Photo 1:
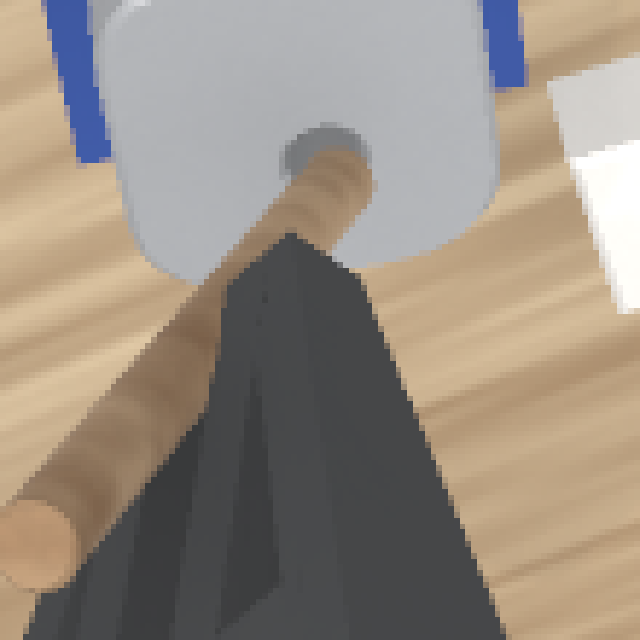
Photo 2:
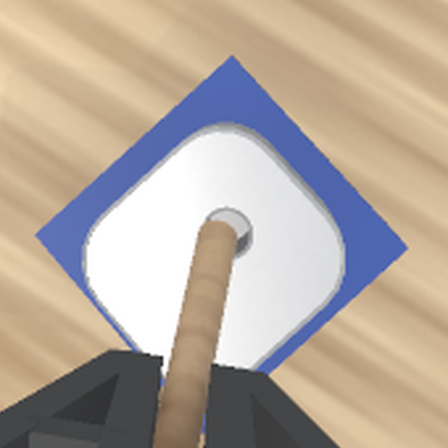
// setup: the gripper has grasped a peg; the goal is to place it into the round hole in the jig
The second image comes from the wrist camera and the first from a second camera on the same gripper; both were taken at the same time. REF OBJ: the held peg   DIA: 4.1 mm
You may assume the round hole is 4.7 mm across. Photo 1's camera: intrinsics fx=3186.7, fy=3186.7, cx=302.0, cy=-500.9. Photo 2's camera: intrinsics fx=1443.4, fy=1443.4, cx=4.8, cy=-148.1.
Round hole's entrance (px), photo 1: (324, 161)
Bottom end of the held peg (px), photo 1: (341, 180)
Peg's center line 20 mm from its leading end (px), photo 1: (238, 303)
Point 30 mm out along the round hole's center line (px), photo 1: (397, 572)
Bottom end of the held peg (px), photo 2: (218, 234)
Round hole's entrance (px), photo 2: (227, 233)
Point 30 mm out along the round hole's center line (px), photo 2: (217, 270)
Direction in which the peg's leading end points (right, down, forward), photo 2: [0.26, -0.40, 0.88]
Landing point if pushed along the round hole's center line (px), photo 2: (218, 231)
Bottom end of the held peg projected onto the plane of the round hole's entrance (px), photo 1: (336, 152)

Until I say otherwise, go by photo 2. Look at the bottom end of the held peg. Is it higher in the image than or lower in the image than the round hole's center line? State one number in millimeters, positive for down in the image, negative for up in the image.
-0.2

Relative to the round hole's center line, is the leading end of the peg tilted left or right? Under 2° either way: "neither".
Right

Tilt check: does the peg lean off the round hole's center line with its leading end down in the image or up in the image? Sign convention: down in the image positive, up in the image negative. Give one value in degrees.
-32

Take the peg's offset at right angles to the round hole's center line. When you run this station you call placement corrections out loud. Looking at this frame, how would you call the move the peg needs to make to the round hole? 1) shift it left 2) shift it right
2

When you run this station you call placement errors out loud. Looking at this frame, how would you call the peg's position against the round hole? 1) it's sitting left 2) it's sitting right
1
